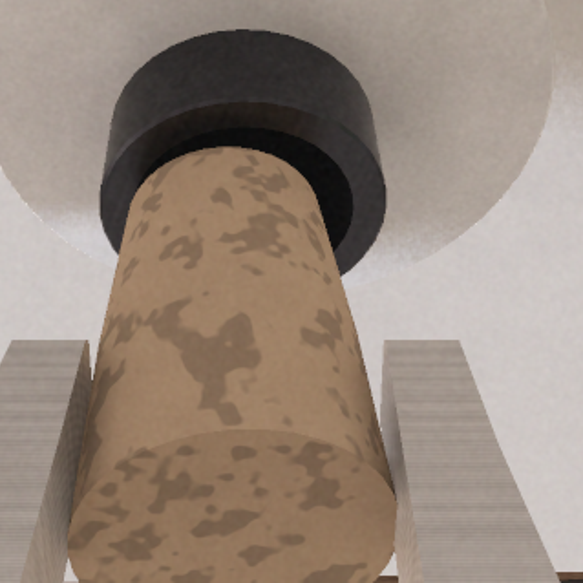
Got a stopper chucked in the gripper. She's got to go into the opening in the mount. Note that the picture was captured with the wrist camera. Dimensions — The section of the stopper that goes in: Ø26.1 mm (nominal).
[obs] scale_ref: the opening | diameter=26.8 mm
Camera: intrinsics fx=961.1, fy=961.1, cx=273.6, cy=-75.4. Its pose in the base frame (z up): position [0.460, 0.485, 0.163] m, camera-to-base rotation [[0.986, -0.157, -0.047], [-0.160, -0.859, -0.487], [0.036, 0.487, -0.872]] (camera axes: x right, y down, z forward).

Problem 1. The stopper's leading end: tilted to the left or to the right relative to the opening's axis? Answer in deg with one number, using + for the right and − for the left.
-2.0

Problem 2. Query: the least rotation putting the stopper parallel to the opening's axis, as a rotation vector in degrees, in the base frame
[3, -3, 0]

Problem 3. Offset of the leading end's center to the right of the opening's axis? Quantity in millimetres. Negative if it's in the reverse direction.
-2.3

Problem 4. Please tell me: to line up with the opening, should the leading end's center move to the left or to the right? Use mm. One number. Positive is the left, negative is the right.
-2.3

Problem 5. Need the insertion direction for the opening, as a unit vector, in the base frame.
[0.00, 0.00, -1.00]

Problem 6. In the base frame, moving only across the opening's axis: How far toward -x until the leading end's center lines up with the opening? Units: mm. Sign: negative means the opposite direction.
-2.0

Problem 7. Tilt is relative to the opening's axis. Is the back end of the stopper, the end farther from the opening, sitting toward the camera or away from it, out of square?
Toward the camera

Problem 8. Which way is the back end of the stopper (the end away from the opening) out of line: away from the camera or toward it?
Toward it

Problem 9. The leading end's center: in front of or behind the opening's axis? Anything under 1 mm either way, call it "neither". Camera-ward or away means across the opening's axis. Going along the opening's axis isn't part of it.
In front

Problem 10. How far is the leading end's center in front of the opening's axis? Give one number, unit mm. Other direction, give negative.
+1.7

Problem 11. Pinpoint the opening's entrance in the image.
(243, 211)

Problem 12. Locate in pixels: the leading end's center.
(224, 223)

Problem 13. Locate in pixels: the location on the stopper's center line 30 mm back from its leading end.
(233, 462)

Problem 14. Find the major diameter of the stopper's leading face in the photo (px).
192 px

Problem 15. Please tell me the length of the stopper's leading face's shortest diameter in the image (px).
147 px

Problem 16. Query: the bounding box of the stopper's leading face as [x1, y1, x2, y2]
[128, 147, 319, 294]

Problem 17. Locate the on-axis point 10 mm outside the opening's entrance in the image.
(244, 278)

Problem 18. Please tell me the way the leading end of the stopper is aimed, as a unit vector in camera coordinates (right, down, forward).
[-0.07, -0.43, 0.90]

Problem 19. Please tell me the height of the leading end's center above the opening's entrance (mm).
3.5 mm

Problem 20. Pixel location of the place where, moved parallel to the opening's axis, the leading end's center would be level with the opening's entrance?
(224, 201)

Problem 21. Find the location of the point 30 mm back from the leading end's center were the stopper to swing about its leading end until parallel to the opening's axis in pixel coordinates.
(221, 476)

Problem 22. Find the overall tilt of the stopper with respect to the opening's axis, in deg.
4.0°
